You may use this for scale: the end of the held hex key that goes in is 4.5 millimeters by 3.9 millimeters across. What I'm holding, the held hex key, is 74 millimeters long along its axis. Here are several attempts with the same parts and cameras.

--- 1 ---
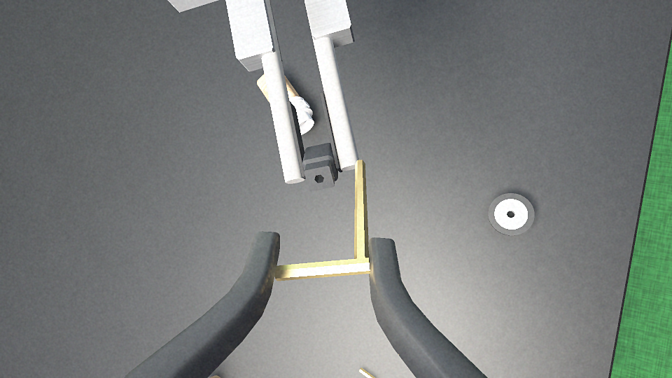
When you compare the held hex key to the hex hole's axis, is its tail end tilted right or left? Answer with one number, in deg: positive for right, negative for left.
-2
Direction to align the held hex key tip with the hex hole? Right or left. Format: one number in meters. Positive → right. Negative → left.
-0.018
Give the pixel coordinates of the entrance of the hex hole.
[319, 178]

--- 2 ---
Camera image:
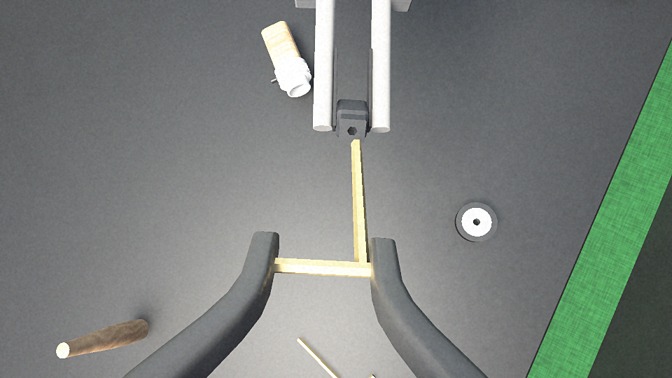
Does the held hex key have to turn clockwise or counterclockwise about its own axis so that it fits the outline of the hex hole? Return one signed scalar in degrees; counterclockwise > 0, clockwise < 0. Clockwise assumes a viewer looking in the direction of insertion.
0
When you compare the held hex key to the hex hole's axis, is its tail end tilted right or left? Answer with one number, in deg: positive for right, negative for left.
-1
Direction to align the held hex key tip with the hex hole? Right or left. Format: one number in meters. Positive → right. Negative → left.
-0.001
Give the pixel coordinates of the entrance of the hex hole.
[352, 131]

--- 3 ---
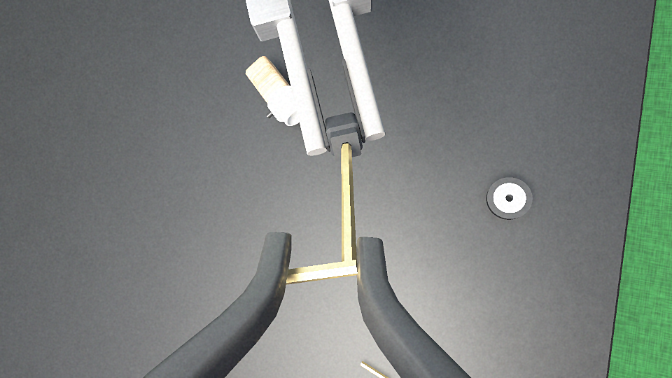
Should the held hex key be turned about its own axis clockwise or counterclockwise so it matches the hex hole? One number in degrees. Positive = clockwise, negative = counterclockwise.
0
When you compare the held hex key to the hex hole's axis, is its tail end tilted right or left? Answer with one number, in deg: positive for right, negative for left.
-5
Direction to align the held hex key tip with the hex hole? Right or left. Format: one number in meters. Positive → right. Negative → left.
0.000
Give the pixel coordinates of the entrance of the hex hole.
[346, 146]

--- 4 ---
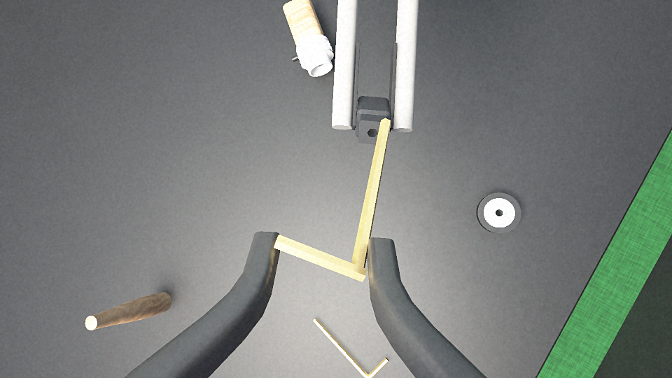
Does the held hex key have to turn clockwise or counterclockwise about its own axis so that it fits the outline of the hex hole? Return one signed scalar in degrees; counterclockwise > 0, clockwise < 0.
20
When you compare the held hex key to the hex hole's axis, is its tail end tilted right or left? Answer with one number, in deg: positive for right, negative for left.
-9
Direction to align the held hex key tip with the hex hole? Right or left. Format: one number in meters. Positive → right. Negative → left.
-0.006
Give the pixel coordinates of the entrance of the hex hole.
[372, 133]

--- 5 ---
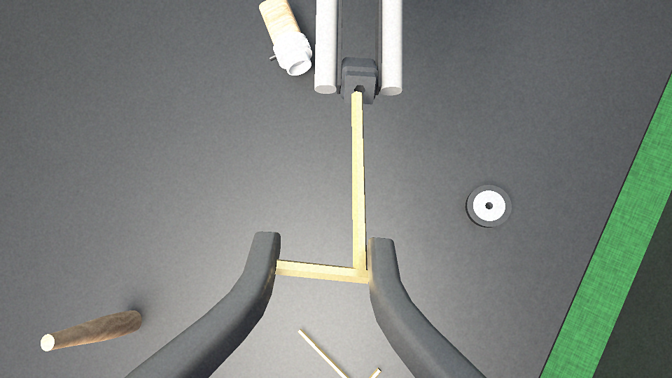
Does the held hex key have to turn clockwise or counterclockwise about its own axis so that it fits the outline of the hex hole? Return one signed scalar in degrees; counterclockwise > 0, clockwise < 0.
13
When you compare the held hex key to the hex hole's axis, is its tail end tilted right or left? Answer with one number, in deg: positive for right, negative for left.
-4
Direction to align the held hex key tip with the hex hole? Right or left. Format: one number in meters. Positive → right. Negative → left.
0.001
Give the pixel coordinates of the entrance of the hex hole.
[359, 90]

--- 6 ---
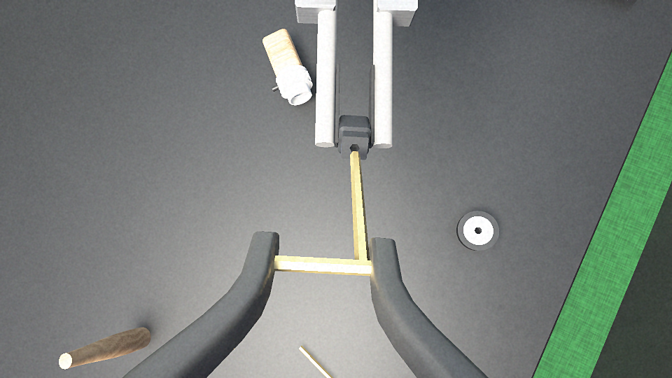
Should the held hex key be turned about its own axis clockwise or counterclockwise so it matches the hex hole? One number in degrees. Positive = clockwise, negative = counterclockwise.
0
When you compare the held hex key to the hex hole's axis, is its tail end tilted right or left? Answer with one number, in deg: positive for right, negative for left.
0
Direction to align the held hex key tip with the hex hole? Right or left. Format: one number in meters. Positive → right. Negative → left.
0.000
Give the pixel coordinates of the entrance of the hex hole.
[354, 148]
